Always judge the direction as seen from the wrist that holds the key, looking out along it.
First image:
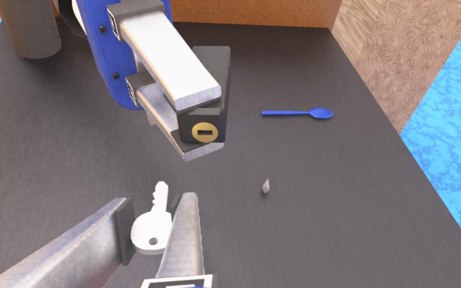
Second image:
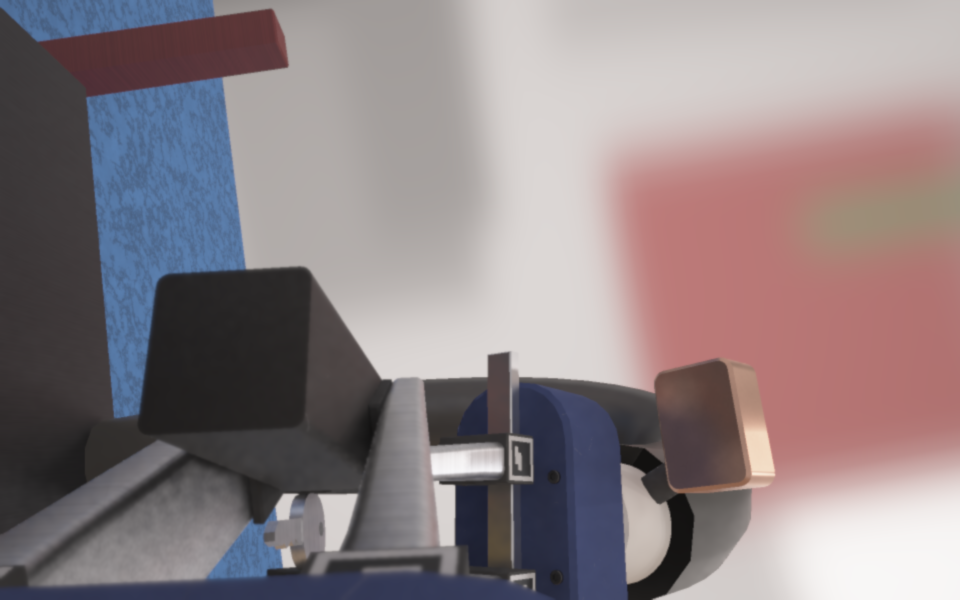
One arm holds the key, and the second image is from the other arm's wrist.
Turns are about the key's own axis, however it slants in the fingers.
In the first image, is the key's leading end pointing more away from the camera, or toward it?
Away
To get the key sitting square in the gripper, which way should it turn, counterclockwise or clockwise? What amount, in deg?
Counterclockwise, 6°
